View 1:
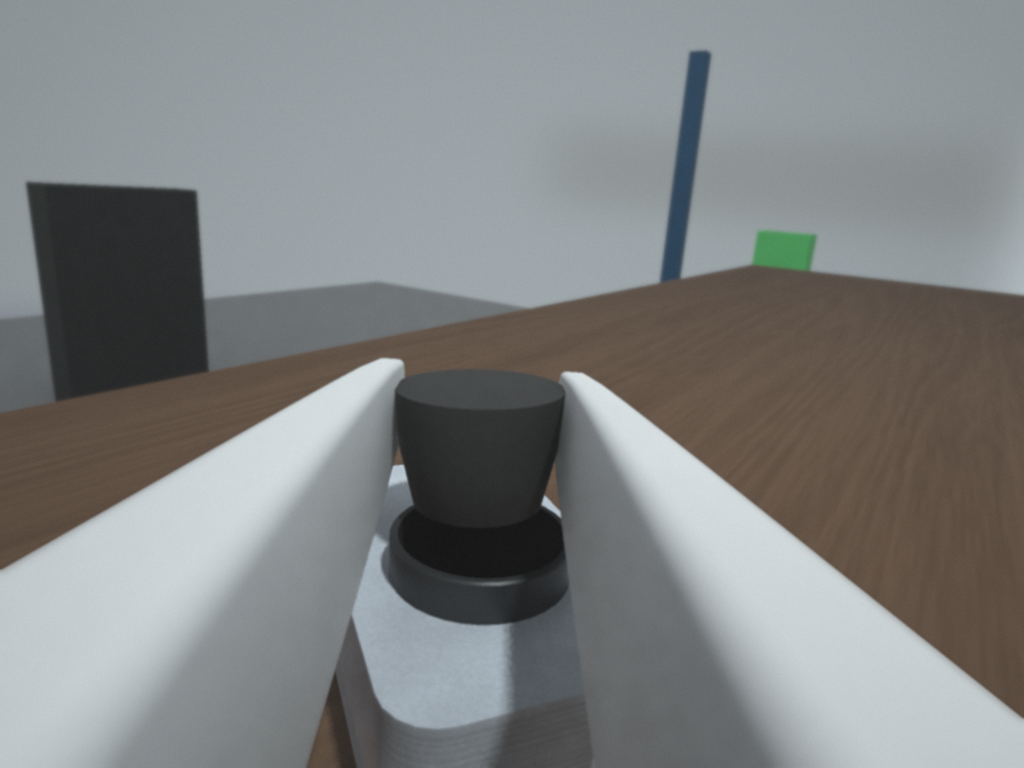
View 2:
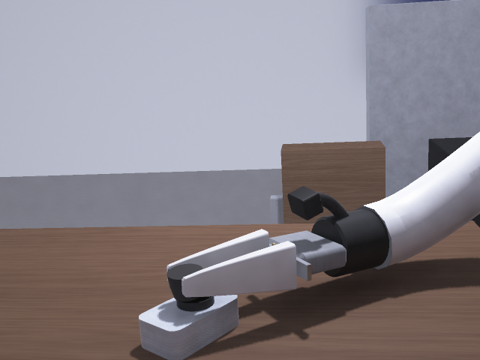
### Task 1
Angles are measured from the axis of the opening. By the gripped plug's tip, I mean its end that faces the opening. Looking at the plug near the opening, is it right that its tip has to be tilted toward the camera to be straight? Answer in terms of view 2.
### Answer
Yes
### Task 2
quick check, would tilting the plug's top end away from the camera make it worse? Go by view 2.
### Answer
no
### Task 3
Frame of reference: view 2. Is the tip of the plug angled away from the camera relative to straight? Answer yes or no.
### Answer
yes
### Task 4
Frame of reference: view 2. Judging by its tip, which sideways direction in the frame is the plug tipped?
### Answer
Right
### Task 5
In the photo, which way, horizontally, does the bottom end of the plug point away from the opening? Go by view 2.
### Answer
Right
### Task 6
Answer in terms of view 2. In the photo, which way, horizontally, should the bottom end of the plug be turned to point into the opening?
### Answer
Left
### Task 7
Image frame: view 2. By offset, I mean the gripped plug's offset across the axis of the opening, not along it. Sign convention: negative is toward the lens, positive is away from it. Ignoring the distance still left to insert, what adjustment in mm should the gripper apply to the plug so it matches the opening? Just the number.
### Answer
4.3
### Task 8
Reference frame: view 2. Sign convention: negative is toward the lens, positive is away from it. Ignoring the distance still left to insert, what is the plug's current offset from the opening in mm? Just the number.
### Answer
-4.3
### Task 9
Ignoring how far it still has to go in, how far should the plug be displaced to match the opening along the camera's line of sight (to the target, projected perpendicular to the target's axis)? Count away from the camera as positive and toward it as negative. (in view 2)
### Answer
+4.3 mm
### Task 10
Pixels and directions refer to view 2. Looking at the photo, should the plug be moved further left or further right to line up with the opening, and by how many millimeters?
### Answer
Further right, 7.2 mm
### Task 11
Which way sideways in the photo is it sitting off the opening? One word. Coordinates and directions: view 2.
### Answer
left
